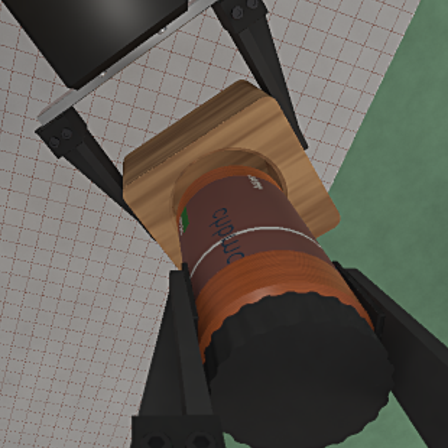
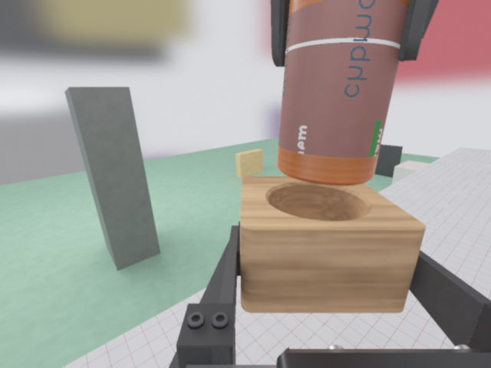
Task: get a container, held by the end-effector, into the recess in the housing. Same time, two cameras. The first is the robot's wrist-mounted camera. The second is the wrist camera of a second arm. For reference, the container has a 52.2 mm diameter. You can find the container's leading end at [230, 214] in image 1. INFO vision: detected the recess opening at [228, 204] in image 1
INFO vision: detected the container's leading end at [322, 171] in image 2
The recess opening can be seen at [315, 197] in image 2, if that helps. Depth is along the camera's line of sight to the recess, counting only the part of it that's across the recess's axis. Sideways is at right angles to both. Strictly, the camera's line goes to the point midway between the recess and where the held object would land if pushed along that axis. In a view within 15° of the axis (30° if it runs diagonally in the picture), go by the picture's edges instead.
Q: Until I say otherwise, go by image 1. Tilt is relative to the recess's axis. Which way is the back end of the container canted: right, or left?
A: It's canted left.

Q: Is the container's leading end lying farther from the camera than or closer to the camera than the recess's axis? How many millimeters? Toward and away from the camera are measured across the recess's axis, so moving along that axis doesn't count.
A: Closer, 4 mm

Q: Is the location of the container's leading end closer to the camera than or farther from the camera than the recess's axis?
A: Closer
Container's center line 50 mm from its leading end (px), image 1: [253, 274]
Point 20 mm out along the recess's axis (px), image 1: [237, 222]
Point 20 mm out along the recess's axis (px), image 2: [319, 165]
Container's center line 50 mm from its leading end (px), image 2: [336, 76]
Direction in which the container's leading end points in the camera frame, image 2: [-0.04, 0.95, 0.32]
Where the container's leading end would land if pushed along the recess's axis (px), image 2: [319, 199]
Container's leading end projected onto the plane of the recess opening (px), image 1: [223, 200]
